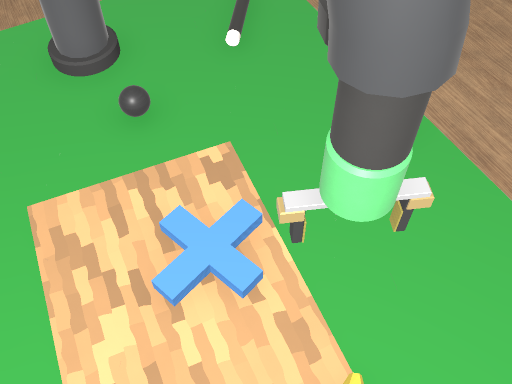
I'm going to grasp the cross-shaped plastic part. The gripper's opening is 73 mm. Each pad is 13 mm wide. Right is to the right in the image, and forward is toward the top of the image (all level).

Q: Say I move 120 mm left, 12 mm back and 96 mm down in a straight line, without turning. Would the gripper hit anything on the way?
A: Yes.
